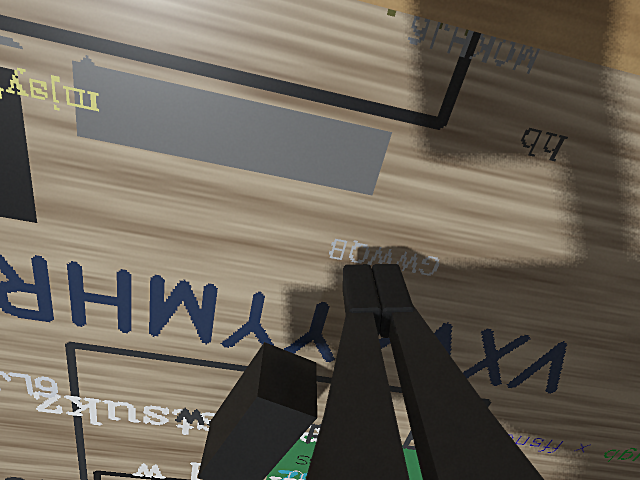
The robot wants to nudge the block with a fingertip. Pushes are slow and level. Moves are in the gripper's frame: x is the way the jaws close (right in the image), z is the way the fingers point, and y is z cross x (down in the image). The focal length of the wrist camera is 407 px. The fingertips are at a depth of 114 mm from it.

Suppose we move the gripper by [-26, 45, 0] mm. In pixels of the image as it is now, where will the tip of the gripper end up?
[284, 389]

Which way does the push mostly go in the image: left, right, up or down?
down

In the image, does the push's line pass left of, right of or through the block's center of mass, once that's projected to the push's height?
Through it

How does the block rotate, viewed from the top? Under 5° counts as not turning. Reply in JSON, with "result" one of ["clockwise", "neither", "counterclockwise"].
{"result": "neither"}

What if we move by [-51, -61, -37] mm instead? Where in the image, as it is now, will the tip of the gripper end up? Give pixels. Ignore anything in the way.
[29, 48]
